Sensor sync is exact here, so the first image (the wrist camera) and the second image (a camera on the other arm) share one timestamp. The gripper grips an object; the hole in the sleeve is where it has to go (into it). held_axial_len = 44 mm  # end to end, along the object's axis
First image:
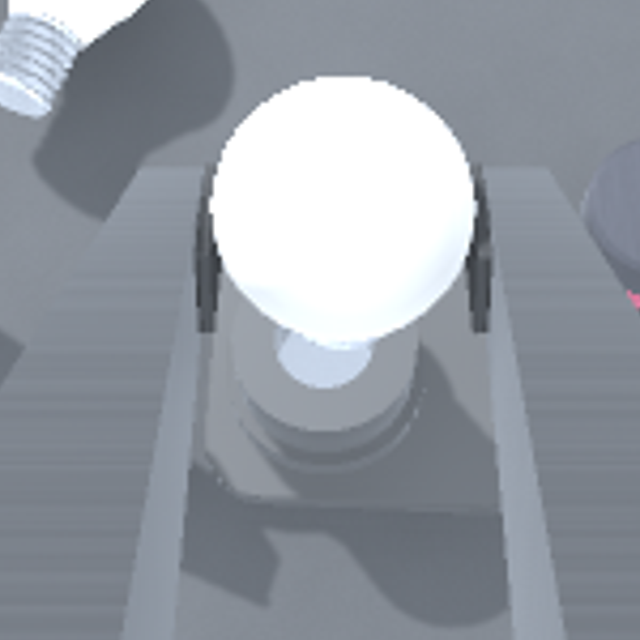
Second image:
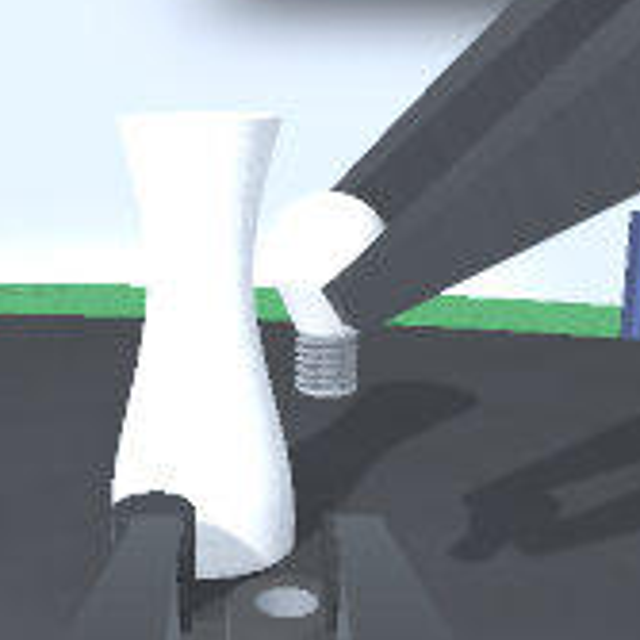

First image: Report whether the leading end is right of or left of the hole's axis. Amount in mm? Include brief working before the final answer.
Leading end at (343, 297), hole at (324, 339)
Gap along the axis ≈ 50.8 mm
Pushed straight in, it lands at (343, 399)
Its miss has a component of 17.7 px right
Scale that way ≈ 6.57 px/mm
Offset = 17.7 / 6.57 = 2.7 mm
So: 2.7 mm right

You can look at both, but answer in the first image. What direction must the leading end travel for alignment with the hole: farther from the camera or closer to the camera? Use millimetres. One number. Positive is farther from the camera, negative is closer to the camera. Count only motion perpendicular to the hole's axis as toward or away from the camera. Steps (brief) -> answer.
The first image: leading end at (343, 297), hole at (324, 339)
The second image: leading end at (325, 388), hole at (286, 602)
Let g be the gap along the axis, d the offset away from the first image's camera, and s the offset to the right in the first image
s ≈ 2.7 mm
In the first image it looks 5.0 mm out along the axis: 0.28 g + 0.96 d - 0.02 s = 5.0
In the second image it looks 47.8 mm out along the axis: 0.89 g - 0.17 d + 0.43 s = 47.8
Solving: g = 50.6 mm, d = -9.5 mm
So: 9.5

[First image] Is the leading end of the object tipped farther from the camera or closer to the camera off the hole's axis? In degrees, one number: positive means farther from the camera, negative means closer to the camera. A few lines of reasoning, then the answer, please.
Leading end at (343, 297)
30 mm back along its center line: (343, 210)
If it were straight, that would be at (343, 210)
The difference has a component of 0.0 px closer to the camera
At about 9.0 px/mm, that's 0.0 / 9.0 = 0.0 mm
Its top leans asin(0.0 / 30) = 0° that way
So: 0

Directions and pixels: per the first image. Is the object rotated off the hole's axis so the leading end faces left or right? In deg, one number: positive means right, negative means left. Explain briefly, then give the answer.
Leading end at (343, 297)
30 mm back along its center line: (343, 210)
If it were straight, that would be at (343, 210)
The difference has a component of 0.0 px right
At about 9.62 px/mm, that's 0.0 / 9.62 = 0.0 mm
Its top leans asin(0.0 / 30) = 0° that way
So: 0
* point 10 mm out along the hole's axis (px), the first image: (323, 320)
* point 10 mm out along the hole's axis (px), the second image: (287, 563)
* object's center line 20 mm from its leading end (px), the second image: (327, 301)
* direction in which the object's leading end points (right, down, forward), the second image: [-0.01, 0.91, 0.41]
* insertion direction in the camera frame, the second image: [-0.01, 0.91, 0.41]
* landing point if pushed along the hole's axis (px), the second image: (319, 591)

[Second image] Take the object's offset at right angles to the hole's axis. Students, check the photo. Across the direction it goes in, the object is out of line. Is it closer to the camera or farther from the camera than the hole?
Farther
